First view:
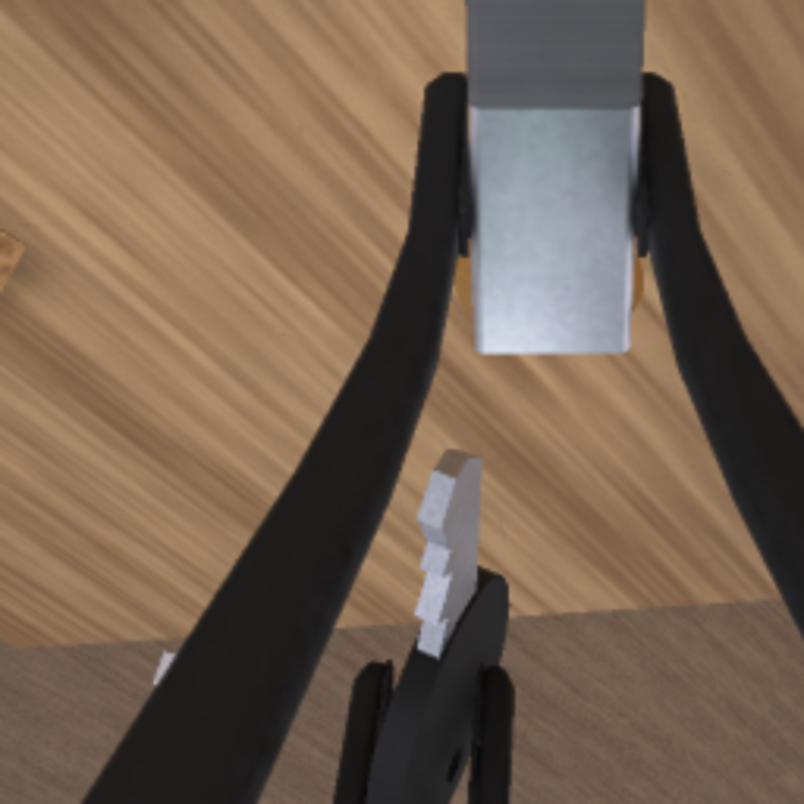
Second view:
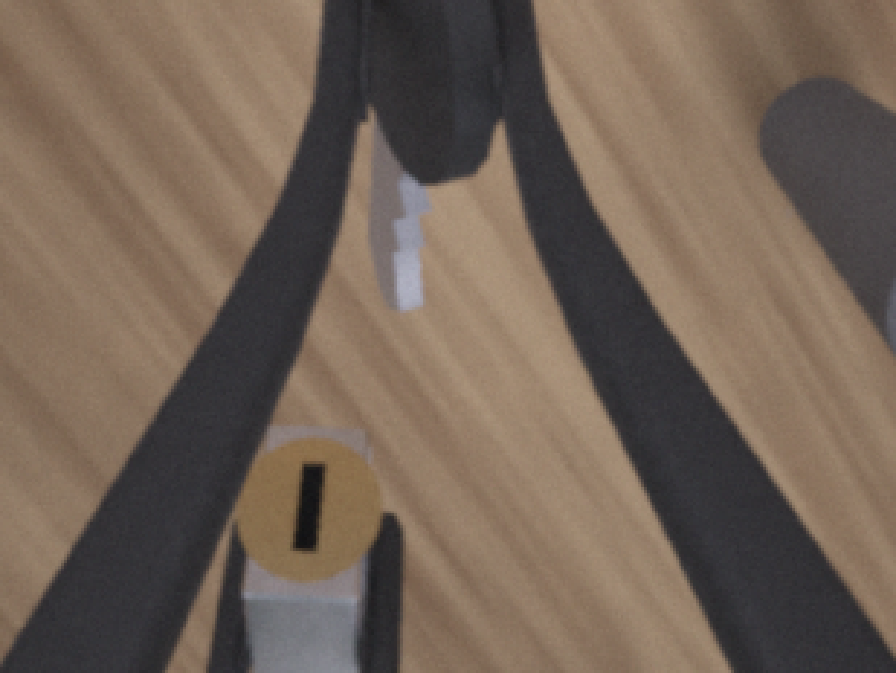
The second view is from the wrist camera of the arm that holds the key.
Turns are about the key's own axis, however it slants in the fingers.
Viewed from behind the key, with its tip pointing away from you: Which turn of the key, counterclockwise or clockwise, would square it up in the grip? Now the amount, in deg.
21.1° clockwise
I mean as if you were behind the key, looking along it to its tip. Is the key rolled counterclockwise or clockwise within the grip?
counterclockwise
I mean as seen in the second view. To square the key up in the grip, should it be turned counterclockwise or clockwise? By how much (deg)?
21.1° clockwise
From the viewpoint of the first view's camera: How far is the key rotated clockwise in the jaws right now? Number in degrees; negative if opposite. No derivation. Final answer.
21.1
